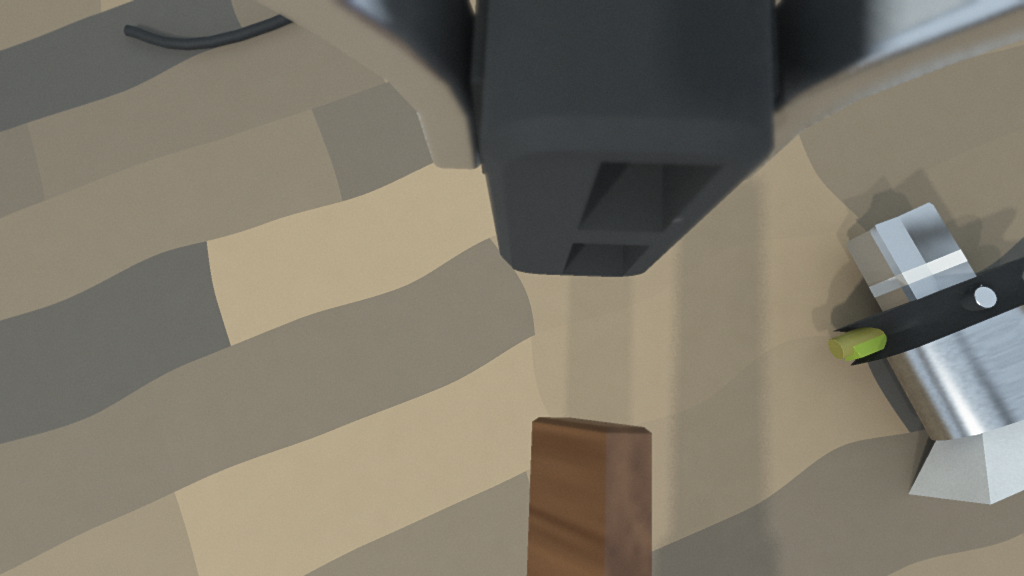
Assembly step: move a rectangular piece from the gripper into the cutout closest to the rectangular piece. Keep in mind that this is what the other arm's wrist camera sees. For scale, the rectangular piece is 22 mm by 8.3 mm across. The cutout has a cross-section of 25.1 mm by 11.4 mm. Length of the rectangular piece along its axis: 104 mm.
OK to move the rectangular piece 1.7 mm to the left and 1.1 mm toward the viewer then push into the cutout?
Not yet. That move goes the wrong way. Turn the rectangular piece 28.1° anticlockwise, as seen from its rear end. Move the rectangular piece 1.7 mm to the right and 1.1 mm toward the viewer. Then slide it straight in.

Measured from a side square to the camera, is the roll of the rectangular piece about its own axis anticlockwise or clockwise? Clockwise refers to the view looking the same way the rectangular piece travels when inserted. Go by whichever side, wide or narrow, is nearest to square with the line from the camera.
clockwise
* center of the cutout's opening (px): (600, 261)
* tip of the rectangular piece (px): (587, 421)
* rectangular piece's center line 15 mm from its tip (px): (585, 518)
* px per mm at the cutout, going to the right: 6.0
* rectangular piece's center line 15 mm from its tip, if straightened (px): (585, 518)
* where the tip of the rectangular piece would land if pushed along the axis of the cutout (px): (590, 262)
